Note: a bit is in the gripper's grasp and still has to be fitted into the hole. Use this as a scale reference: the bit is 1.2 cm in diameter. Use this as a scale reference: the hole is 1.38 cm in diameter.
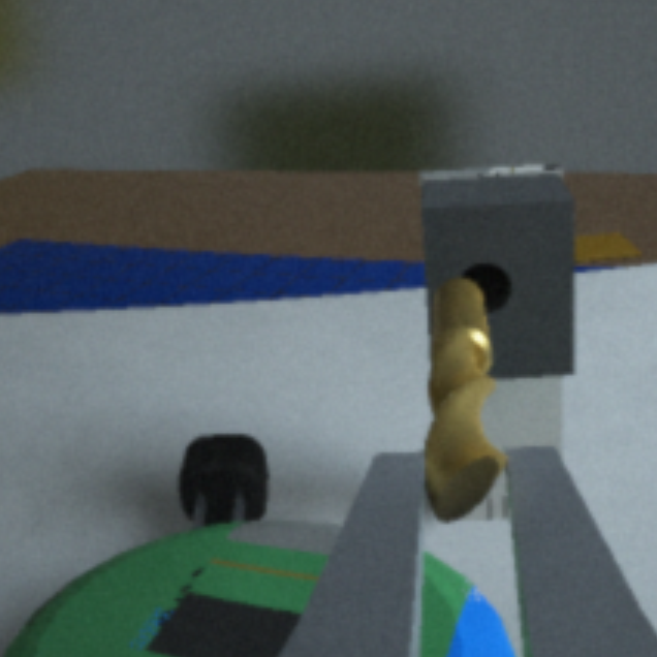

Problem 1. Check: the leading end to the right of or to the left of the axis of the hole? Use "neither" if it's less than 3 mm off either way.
left

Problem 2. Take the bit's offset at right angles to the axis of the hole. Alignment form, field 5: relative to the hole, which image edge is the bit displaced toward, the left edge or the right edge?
Left edge

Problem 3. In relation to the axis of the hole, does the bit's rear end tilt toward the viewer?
yes

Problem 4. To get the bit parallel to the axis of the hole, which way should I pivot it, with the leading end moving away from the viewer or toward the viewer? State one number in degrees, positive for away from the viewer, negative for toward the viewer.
-6

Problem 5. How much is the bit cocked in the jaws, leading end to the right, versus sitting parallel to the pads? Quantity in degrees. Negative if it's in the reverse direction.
0

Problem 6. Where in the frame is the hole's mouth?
(484, 288)

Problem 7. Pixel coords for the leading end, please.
(458, 300)

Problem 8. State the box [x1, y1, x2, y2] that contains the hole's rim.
[457, 262, 511, 313]

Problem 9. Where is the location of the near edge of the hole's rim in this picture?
(482, 262)

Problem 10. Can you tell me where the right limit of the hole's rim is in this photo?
(511, 286)

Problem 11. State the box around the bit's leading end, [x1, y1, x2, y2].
[438, 281, 477, 319]

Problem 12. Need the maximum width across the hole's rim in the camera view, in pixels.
55 px

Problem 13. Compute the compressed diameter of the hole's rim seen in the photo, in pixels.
51 px

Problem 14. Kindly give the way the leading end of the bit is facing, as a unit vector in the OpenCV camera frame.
[0.06, -0.08, 0.99]

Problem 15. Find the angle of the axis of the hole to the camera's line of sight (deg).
21 degrees

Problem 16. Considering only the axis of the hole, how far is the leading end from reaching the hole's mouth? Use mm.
7.5 mm

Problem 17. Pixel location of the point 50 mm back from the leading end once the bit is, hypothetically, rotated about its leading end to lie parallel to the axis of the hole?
(461, 396)

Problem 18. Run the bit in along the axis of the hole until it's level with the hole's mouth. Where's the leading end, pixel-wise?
(457, 289)

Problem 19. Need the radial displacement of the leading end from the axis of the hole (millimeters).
6.7 mm
